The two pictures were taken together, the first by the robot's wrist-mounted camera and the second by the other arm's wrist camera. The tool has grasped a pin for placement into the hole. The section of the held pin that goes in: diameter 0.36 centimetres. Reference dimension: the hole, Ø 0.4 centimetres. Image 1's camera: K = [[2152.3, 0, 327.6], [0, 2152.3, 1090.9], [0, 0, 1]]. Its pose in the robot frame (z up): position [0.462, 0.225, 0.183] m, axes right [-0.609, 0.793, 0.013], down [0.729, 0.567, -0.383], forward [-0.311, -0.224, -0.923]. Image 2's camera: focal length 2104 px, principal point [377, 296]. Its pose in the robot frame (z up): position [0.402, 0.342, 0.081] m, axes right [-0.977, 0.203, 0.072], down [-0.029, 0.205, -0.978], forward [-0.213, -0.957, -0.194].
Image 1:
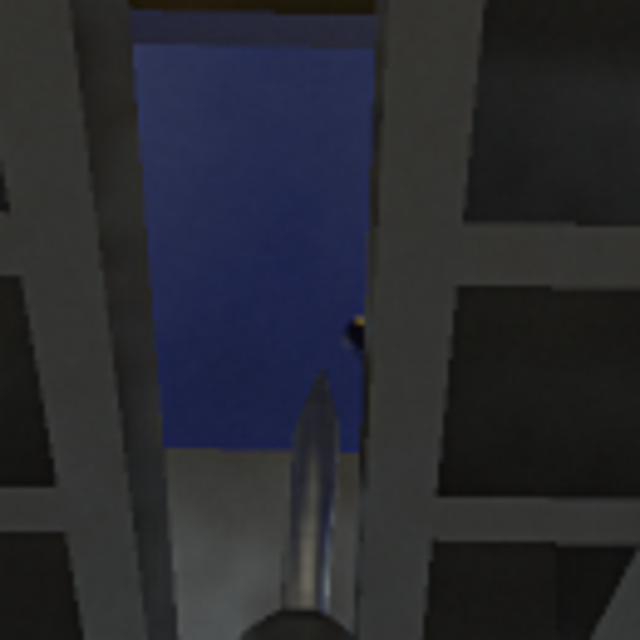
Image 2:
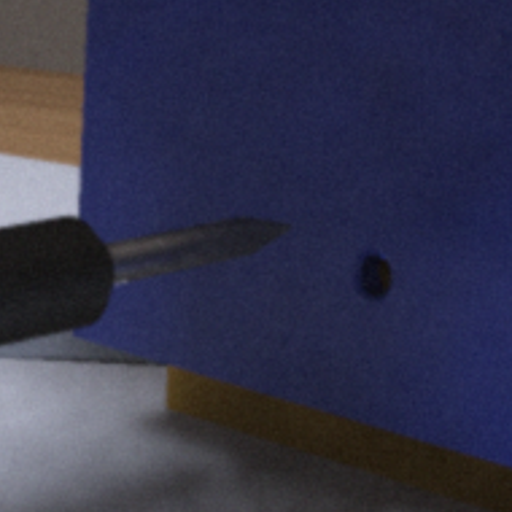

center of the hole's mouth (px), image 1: [370, 338]
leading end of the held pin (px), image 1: [322, 371]
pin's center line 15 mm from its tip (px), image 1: [309, 538]
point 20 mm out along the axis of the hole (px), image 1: [368, 540]
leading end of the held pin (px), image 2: [289, 226]
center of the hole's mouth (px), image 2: [372, 276]
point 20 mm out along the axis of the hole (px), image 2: [218, 297]
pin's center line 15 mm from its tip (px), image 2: [163, 252]
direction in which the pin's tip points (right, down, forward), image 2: [0.70, -0.17, 0.69]
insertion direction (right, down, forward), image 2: [0.66, -0.10, 0.74]
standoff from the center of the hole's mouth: 7.5 mm
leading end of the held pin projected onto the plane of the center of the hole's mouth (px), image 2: [345, 220]
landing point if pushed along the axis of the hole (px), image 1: [323, 296]
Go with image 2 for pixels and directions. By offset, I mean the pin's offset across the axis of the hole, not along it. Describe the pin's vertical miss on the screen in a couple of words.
Too far up
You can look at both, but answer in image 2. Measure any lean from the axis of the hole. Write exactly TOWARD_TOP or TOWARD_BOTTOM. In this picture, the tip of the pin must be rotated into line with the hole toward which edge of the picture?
TOWARD_BOTTOM
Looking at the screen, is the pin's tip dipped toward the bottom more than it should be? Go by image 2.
No
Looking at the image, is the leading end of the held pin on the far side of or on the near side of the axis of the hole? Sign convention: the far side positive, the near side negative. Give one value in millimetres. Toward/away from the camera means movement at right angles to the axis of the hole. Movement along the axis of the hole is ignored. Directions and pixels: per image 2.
2.6
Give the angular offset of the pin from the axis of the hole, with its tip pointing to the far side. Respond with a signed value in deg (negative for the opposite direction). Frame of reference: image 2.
-4
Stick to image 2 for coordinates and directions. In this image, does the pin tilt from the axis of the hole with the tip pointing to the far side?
no
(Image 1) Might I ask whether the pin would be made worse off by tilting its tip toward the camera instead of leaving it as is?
Yes
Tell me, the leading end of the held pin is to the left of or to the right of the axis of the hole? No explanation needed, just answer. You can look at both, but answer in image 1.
left
